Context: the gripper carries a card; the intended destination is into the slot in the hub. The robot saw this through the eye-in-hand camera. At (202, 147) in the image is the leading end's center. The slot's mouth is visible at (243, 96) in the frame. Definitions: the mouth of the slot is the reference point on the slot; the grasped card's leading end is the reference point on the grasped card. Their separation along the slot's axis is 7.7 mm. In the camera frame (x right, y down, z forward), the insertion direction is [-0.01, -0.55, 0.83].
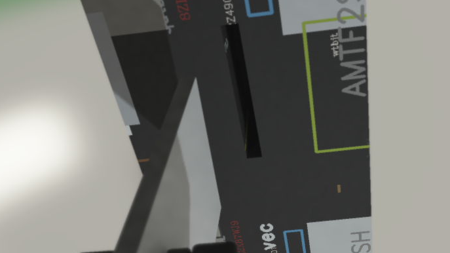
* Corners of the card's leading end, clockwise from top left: (180, 76), (196, 76), (221, 206), (208, 206)
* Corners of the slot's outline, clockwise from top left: (220, 25), (238, 23), (262, 157), (246, 158)
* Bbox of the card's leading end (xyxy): [180, 76, 221, 206]
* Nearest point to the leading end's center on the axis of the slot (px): (240, 124)
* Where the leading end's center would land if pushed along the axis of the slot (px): (207, 118)
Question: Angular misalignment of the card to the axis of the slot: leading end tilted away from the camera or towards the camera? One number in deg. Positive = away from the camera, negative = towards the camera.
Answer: 0
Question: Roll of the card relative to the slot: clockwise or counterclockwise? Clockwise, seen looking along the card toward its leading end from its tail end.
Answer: Clockwise
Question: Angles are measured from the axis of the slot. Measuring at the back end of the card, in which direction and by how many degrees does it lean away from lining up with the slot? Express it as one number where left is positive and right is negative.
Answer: +3°
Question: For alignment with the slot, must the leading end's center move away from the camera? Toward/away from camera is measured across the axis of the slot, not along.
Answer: No
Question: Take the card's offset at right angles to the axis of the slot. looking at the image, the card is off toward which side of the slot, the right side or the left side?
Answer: the left side
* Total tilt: 3°
